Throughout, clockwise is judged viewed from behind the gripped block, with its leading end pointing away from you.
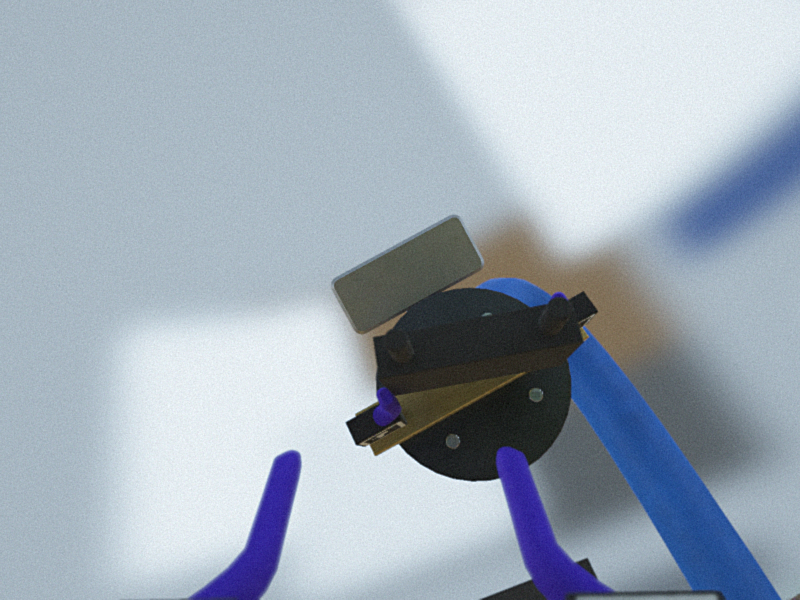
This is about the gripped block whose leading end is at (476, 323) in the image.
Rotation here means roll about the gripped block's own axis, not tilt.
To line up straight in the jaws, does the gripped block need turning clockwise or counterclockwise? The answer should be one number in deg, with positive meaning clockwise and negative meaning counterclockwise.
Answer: 18
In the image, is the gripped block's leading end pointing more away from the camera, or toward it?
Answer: toward
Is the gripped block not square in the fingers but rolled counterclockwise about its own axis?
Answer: yes
